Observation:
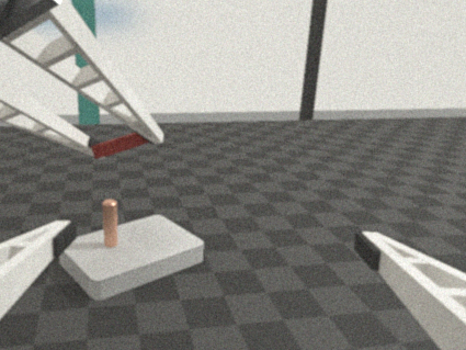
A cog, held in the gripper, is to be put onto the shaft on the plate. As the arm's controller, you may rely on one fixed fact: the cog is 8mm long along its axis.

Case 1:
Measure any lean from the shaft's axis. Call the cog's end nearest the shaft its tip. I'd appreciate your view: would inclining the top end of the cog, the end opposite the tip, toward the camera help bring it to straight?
Yes
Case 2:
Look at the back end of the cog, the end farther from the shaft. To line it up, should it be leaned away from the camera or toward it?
Toward it
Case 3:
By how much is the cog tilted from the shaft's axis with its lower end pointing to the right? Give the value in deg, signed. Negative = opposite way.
+16.3
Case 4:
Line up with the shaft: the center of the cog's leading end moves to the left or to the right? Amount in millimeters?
left, 10 mm
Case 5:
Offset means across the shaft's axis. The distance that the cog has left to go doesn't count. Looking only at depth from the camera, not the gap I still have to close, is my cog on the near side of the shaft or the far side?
It's on the near side.
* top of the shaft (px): (109,201)
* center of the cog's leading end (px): (124,149)
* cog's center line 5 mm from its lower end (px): (121,141)
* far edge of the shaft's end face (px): (109,199)
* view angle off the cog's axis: 87.5°
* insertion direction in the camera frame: [-0.02, 0.94, 0.34]
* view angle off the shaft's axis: 67.3°
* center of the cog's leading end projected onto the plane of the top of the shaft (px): (125,205)
